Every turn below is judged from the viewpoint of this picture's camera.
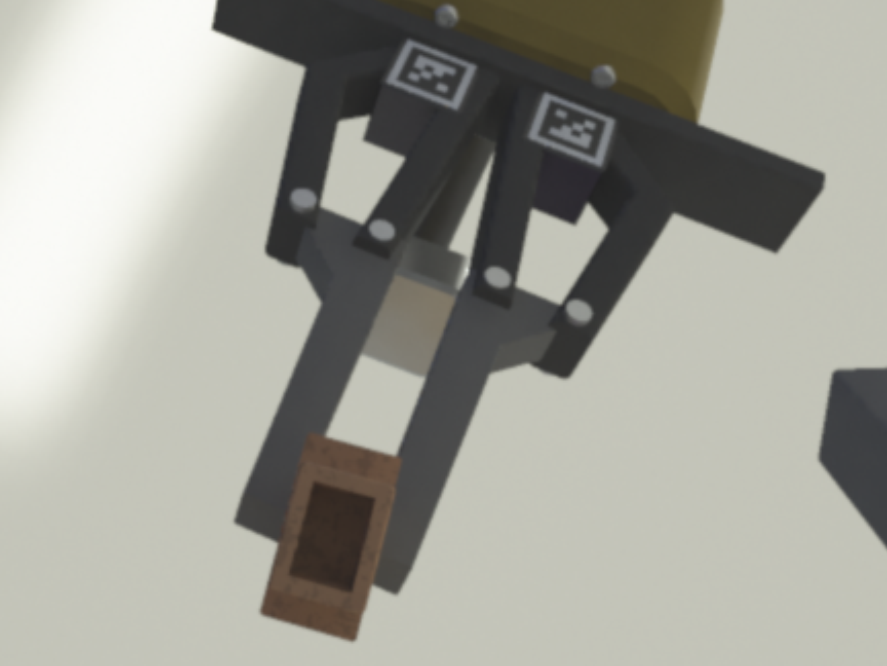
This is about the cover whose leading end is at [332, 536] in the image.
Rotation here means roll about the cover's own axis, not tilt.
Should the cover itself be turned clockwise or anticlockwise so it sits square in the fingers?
clockwise
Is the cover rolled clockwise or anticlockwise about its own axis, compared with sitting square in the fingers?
anticlockwise
